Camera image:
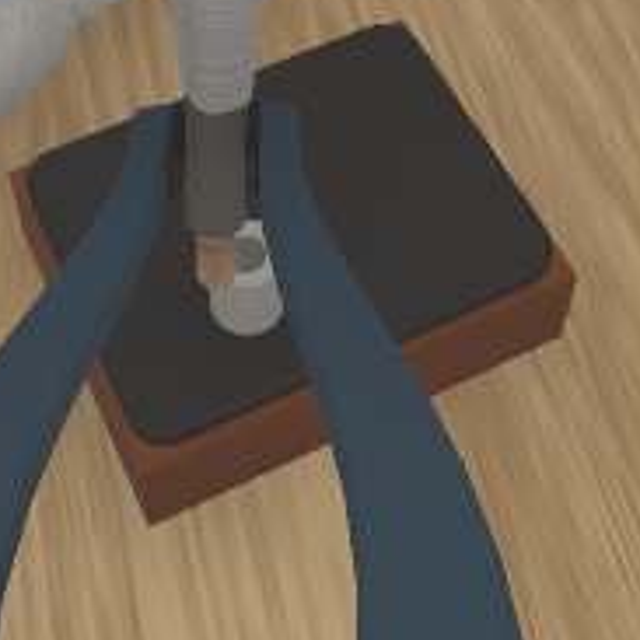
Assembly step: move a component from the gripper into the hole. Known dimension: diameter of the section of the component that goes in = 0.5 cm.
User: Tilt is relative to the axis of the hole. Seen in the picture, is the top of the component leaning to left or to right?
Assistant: right
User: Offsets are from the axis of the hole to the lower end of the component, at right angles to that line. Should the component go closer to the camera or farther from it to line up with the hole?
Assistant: Farther
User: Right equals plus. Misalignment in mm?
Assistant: -4.0 mm
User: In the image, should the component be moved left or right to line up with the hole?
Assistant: Right
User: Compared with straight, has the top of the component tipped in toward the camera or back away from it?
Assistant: It has tipped 10 degrees back away from the camera.
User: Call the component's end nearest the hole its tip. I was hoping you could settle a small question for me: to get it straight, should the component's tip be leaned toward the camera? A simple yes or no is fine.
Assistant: No
